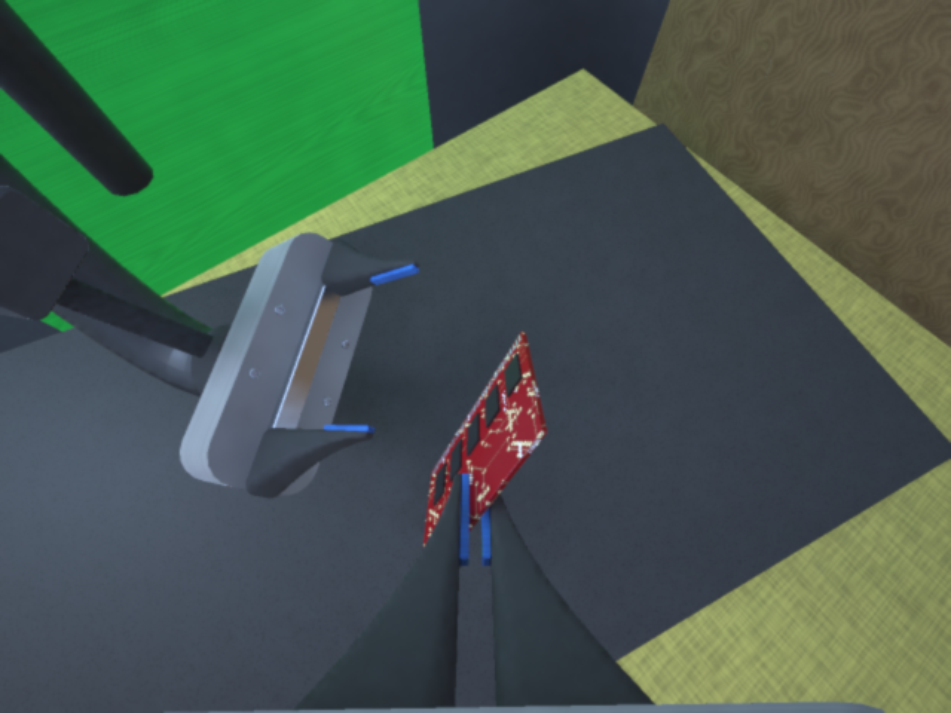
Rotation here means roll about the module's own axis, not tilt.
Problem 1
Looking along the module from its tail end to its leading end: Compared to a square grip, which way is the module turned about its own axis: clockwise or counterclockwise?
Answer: clockwise
